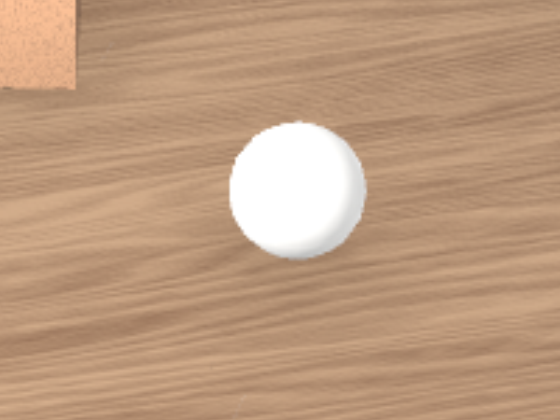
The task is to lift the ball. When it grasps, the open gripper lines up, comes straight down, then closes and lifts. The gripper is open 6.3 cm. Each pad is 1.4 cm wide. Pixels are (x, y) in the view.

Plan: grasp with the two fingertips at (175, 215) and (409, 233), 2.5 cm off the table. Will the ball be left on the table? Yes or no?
Yes
